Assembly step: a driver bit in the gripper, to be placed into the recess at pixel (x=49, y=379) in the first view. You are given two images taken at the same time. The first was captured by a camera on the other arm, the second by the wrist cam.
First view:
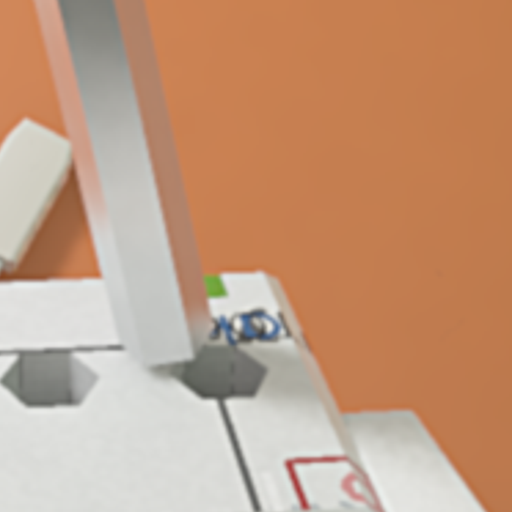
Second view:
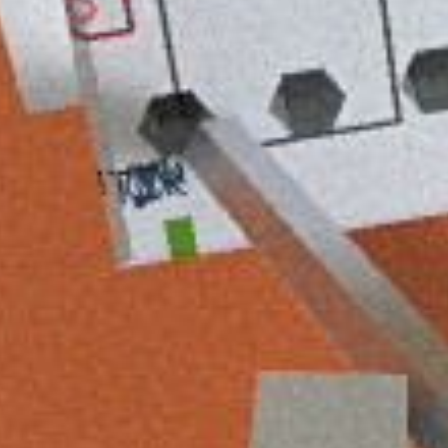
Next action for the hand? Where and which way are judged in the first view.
Swing the driver bit's rear end 13° right and 5° to the far side, pivoting on its tip. Twist it 7° counterclockwise, as seen from its rear end. Shift the driver bit 9.0 mm left and 4.2 mm to the near side. Then guide it straight in.
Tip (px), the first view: [167, 339]
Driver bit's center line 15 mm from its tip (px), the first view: [130, 179]
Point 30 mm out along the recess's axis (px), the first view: [54, 11]
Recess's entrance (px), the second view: [307, 102]
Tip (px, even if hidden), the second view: [217, 149]
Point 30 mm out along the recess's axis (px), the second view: [341, 239]
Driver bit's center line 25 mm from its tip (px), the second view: [295, 239]
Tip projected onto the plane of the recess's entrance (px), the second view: [216, 144]
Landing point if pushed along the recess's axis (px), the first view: [167, 351]
